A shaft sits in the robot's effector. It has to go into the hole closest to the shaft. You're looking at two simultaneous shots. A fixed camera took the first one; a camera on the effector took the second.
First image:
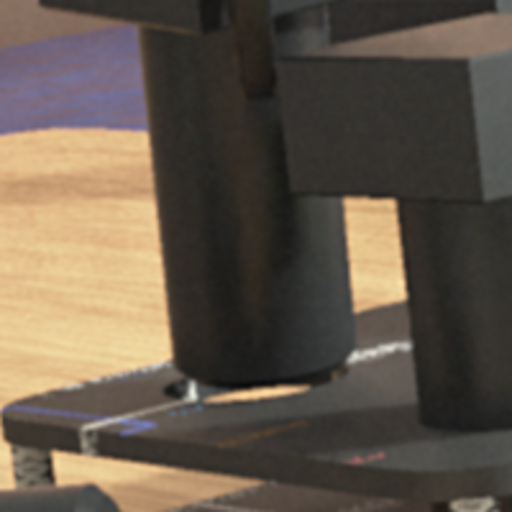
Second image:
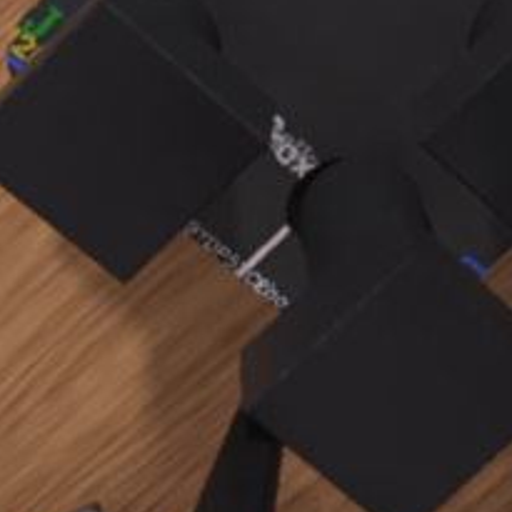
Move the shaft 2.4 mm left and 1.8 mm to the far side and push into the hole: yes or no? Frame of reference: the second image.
No. Swing the shaft's tail end 6° left, pivoting on its leading end. Then make that move, and slide it straight in.
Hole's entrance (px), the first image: (255,380)
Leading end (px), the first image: (266,366)
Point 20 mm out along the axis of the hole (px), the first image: (235,214)
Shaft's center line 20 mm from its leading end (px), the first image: (249,202)
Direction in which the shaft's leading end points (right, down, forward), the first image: [0.10, 0.96, 0.26]
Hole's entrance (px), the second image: (347,213)
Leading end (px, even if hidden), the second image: (361,209)
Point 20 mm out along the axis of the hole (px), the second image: (347,269)
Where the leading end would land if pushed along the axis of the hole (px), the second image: (360,204)
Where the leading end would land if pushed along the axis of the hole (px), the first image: (268,382)
